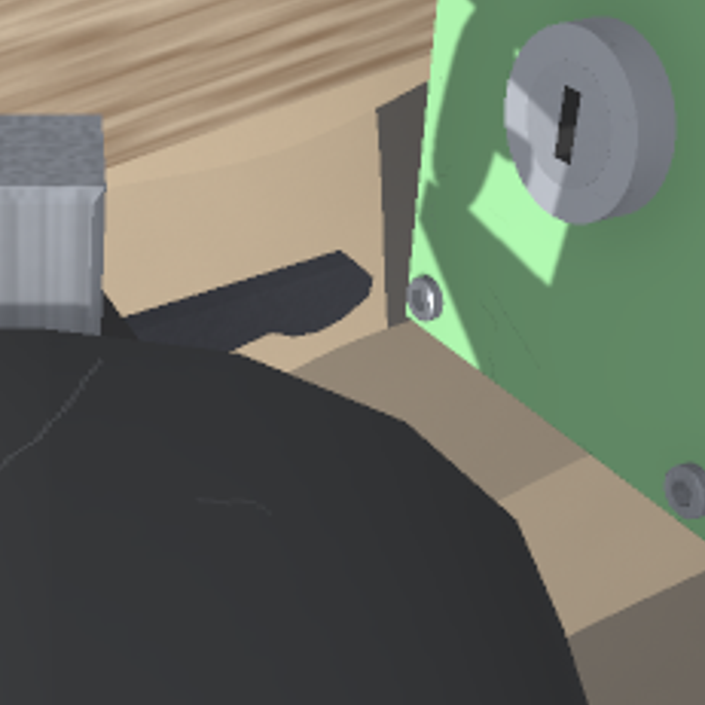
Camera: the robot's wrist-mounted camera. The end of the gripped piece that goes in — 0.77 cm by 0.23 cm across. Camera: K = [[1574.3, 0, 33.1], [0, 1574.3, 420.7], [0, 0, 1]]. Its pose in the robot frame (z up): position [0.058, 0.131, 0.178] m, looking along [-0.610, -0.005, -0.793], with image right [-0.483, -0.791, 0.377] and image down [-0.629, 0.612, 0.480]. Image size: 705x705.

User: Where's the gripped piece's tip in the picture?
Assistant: [363, 280]

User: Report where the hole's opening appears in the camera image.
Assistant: [567, 125]

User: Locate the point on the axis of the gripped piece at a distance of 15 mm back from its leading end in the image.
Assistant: [242, 320]

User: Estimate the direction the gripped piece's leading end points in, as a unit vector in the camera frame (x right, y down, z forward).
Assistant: [0.86, -0.29, 0.43]

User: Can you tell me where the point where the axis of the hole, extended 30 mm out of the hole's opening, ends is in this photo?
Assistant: [322, 176]

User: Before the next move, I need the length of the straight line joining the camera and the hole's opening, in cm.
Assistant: 18.0 cm

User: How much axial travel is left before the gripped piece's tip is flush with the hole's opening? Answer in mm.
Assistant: 29.7 mm

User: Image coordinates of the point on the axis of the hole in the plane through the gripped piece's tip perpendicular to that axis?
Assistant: [325, 175]

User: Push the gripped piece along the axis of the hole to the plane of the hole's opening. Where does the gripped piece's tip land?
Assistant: [607, 224]

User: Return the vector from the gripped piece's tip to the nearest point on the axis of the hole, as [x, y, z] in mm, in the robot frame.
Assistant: [7.0, -3.9, -8.3]

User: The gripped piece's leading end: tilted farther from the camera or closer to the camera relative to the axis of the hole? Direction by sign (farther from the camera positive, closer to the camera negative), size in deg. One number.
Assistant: 8

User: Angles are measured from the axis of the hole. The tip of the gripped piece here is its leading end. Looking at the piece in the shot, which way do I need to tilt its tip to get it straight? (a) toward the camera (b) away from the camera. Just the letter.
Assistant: a

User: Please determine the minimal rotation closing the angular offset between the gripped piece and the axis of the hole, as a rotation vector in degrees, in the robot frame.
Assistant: [-8, 4, 1]

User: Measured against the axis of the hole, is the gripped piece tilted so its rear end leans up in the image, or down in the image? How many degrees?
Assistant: 4 degrees down

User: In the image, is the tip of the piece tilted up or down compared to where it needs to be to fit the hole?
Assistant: up

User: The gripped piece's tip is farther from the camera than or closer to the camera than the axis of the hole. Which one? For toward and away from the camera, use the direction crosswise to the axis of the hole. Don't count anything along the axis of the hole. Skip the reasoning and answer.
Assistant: closer

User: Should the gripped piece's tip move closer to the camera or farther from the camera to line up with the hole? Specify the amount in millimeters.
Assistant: 3.3 mm farther

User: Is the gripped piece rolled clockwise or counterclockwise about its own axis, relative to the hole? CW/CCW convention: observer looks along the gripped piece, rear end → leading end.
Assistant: clockwise

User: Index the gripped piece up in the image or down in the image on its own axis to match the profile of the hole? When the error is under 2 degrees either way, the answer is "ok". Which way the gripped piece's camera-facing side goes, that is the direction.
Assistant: up

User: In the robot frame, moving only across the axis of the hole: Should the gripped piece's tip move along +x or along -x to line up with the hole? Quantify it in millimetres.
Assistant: 7.0 mm +x

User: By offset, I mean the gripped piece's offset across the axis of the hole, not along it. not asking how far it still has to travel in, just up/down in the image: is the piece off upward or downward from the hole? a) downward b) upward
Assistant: a
